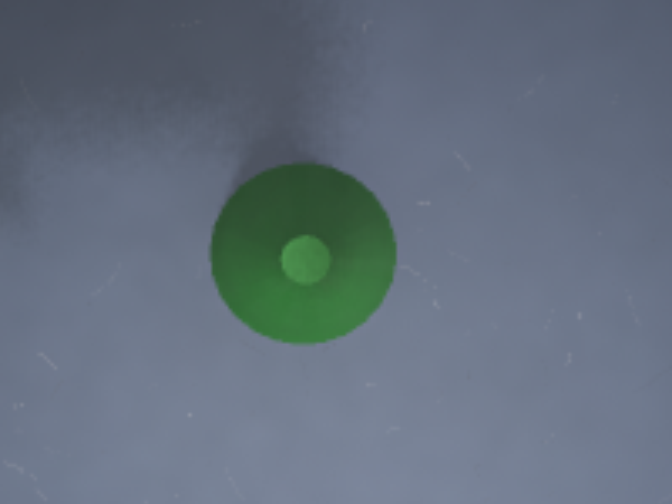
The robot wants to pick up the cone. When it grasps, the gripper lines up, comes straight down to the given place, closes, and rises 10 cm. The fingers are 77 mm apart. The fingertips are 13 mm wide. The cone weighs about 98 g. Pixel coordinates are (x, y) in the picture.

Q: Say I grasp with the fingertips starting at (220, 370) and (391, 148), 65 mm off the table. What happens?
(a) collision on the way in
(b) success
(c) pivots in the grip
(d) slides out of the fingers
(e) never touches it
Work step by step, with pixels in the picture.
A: Way in: clear.
The fingers overlap it by 14 mm from their tips.
Width at the pads: 21 mm
Once gripped, the pads press on it about 20° from head-on.
Weight: about 98 g
Center of mass: (303, 255), 1 mm horizontally from the middle of where it's gripped
The pads can hold that.
Answer: b
